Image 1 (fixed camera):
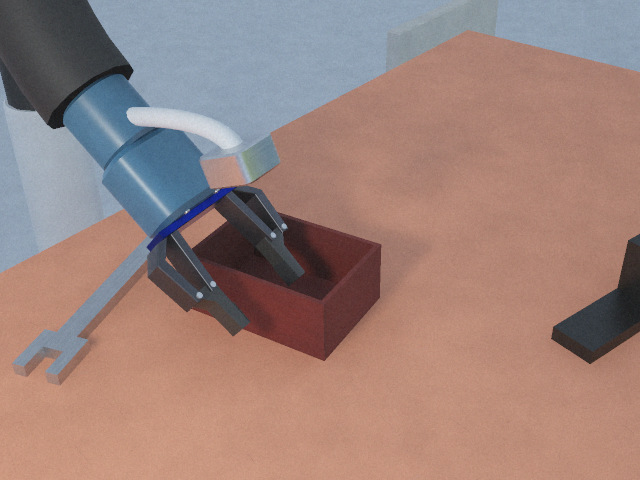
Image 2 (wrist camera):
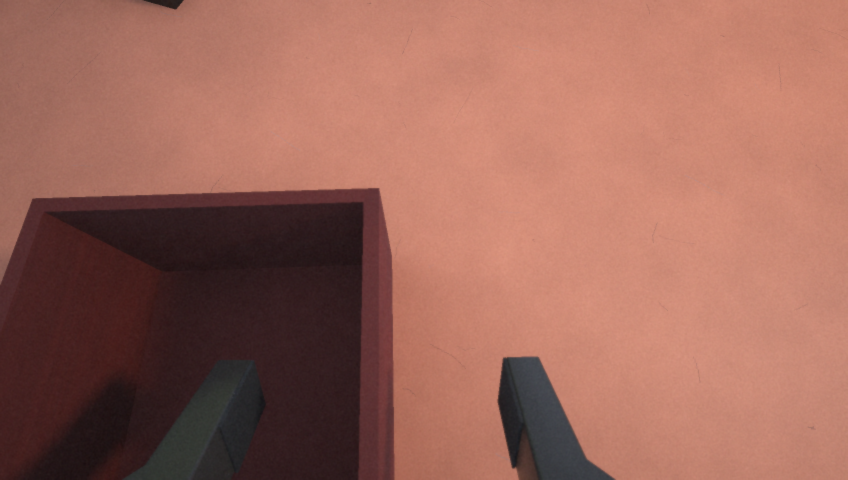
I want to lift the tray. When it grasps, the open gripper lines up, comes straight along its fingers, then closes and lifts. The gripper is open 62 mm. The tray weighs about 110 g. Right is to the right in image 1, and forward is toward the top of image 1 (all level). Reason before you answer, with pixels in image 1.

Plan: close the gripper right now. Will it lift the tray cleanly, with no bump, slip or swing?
Open fingertips: (245, 325) and (293, 282)
Their height above the table: 36 mm
Way in: clear.
The fingers overlap it by 35 mm from their tips.
Width at the pads: 4 mm
Once gripped, the pads press on it head-on.
Weight: about 110 g
Center of mass: (284, 283)
The pads can hold that.
Answer: Yes
